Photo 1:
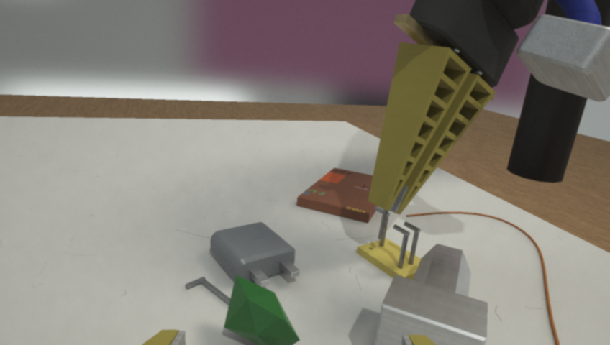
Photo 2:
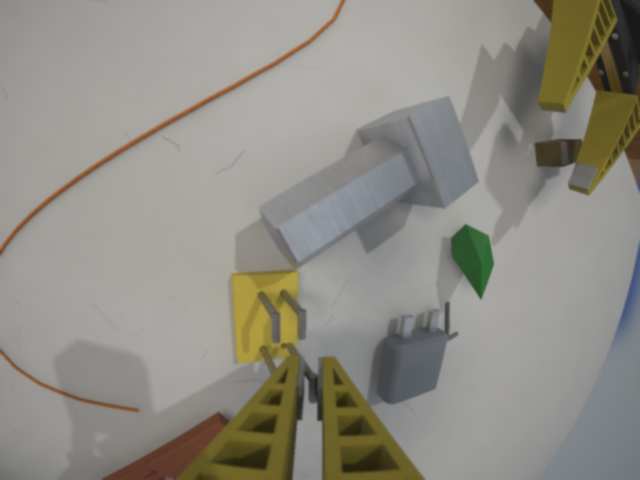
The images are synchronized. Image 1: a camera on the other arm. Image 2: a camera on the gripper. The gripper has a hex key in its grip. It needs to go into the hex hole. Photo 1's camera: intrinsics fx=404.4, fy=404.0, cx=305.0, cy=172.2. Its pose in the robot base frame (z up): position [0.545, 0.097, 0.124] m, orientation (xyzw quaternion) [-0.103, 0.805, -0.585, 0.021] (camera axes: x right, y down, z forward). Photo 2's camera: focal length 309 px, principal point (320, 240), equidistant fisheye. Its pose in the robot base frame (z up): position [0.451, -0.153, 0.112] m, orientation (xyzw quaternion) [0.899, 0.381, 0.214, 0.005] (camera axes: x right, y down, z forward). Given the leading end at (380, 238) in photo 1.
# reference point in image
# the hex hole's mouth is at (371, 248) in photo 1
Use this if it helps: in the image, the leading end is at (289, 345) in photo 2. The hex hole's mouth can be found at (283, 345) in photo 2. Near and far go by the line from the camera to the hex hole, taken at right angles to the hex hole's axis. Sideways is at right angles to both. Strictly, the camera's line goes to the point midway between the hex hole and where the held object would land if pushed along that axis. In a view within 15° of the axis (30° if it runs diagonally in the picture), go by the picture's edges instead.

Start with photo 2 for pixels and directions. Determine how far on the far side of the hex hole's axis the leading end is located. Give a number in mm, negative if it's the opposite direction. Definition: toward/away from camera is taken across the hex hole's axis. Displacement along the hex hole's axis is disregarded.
-6.1
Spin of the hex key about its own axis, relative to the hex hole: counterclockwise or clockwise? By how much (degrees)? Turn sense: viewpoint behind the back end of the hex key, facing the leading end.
Unclear from this view: probably between 23 degrees clockwise and 16 degrees counterclockwise. A closer look or another angle would help.
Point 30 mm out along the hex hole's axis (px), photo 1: (377, 212)
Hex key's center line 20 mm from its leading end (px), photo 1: (385, 214)
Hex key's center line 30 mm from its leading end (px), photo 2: (312, 378)
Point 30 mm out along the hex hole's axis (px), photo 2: (303, 378)
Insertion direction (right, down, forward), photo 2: [-0.38, -0.17, 0.91]
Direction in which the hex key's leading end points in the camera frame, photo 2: [-0.38, -0.14, 0.91]
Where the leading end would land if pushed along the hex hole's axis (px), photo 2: (282, 334)
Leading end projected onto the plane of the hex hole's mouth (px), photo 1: (378, 252)
